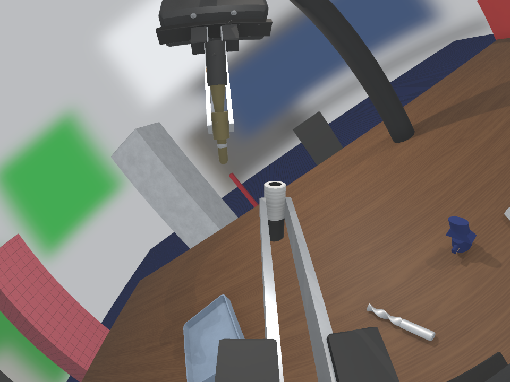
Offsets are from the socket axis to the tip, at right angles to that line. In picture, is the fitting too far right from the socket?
No
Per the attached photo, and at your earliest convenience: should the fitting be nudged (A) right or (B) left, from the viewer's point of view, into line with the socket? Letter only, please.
A
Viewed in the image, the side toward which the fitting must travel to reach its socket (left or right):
Right
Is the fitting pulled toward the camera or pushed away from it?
pushed
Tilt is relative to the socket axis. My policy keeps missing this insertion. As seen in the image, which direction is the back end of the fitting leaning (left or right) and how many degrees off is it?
Left, 2 degrees
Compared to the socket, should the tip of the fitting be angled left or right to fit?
Left.
